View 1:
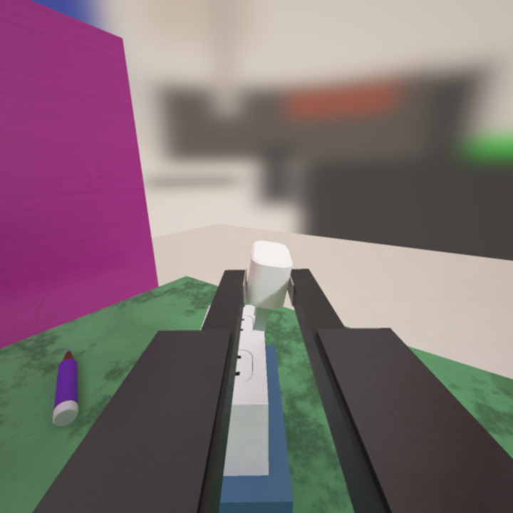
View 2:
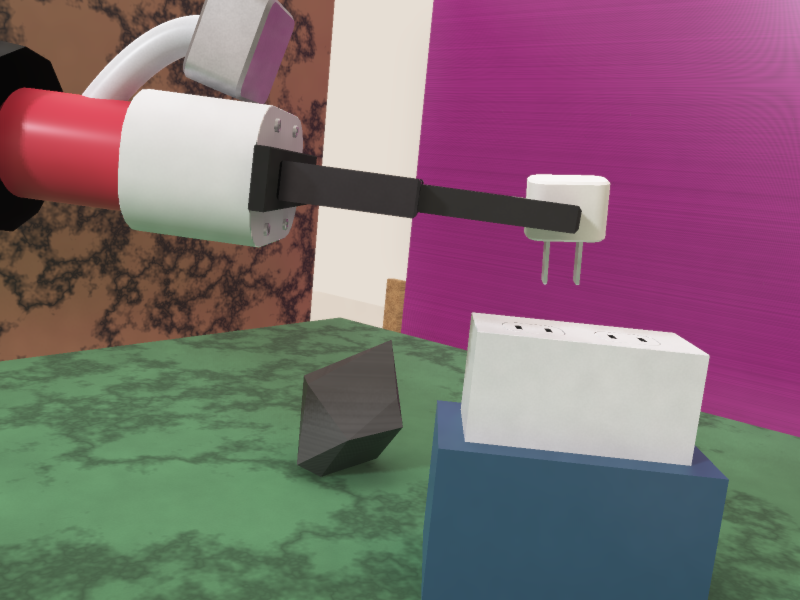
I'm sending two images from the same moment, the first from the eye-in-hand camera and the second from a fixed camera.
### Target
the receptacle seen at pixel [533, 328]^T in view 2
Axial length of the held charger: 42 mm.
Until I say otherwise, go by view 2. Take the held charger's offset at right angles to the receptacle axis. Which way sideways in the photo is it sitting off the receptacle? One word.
right

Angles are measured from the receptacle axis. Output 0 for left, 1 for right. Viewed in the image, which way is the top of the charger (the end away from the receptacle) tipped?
0

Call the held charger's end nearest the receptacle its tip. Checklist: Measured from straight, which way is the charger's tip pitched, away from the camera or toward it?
The tip is pitched 10° away from the camera.

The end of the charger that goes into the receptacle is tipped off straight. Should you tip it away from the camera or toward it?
toward

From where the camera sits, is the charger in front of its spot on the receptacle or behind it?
in front

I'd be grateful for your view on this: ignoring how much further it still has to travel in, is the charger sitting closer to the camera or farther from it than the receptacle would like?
closer

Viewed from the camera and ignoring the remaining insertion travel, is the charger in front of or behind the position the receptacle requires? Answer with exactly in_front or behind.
in_front
